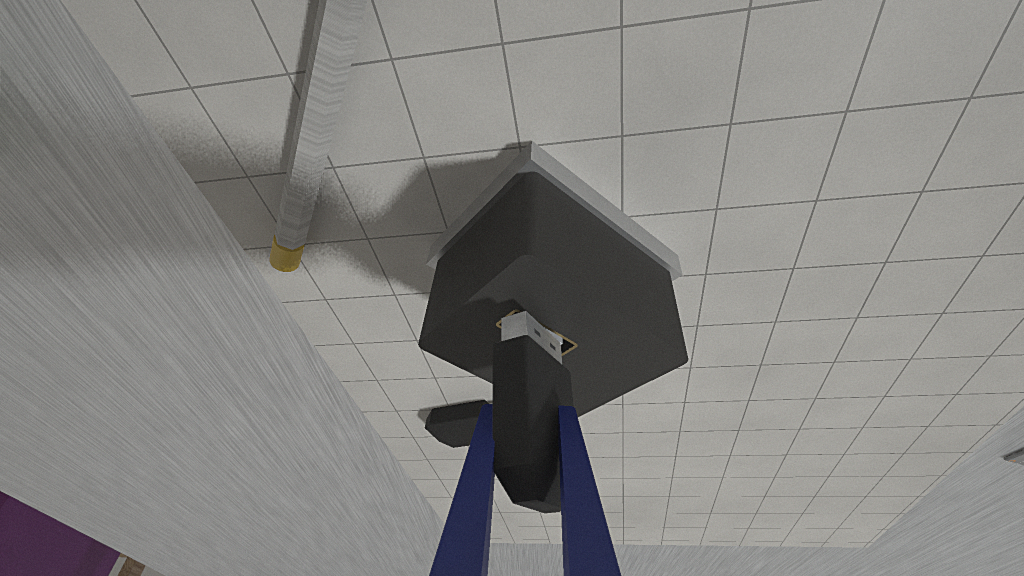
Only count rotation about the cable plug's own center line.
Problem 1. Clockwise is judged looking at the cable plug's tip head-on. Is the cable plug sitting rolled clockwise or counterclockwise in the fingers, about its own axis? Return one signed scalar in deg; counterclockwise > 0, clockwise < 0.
-28
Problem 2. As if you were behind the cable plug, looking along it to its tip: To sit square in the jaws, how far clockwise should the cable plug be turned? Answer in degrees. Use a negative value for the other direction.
+28
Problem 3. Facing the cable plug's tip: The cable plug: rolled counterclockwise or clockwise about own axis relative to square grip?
Clockwise
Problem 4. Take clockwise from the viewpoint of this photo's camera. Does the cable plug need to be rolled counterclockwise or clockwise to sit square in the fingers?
Clockwise
